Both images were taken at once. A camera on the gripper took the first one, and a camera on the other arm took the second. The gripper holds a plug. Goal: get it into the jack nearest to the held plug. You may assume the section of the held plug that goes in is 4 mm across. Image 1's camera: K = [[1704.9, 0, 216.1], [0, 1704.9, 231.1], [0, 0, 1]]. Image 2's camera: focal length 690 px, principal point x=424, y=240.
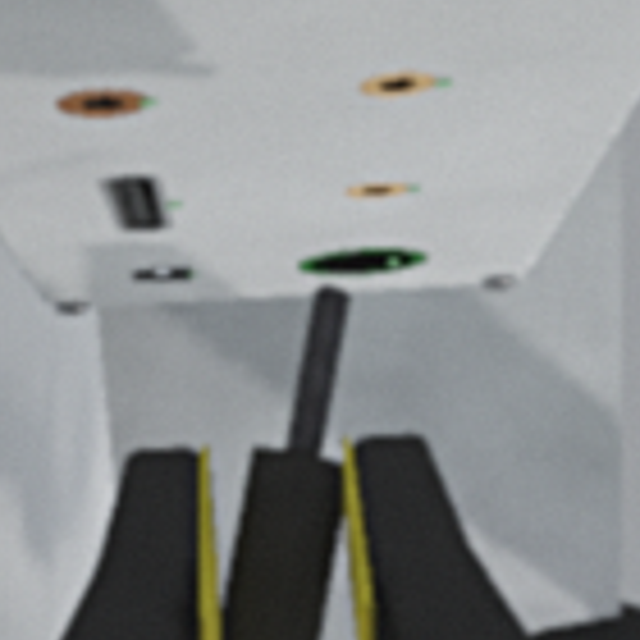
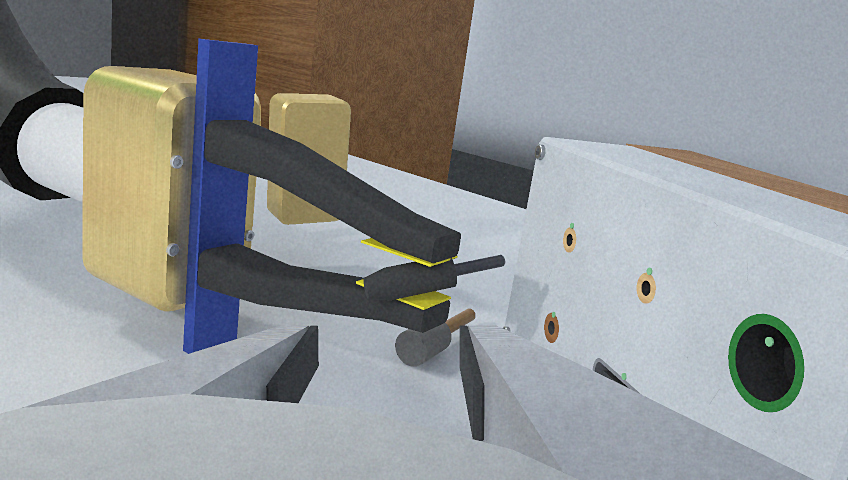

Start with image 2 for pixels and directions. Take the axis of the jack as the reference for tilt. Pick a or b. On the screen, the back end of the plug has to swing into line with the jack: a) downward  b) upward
b

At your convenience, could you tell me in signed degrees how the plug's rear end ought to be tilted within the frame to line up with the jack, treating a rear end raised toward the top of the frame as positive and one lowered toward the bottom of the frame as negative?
+14°

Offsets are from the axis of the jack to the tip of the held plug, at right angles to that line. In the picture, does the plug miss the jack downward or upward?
It misses downward in the picture.

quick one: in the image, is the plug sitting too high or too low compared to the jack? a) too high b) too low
b

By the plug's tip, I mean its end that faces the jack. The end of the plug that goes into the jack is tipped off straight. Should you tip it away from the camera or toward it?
away

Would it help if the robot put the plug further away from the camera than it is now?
No
